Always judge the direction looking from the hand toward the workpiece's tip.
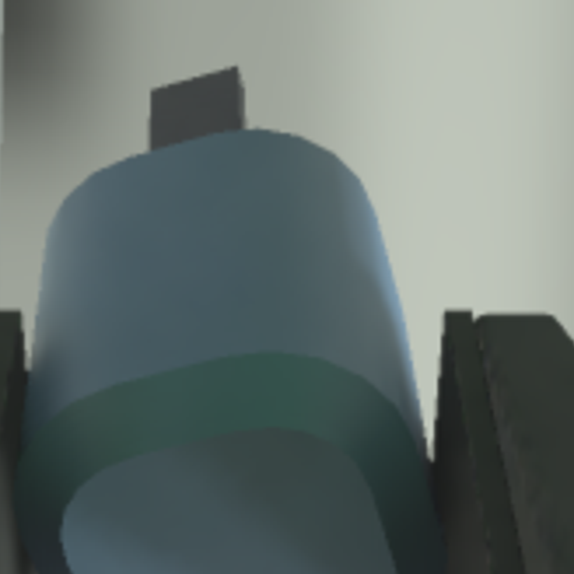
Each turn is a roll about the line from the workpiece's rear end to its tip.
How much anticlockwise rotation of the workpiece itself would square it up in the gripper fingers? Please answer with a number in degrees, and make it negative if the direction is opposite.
-16.3
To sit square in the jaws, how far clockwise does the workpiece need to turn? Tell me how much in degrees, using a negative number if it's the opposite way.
16.3
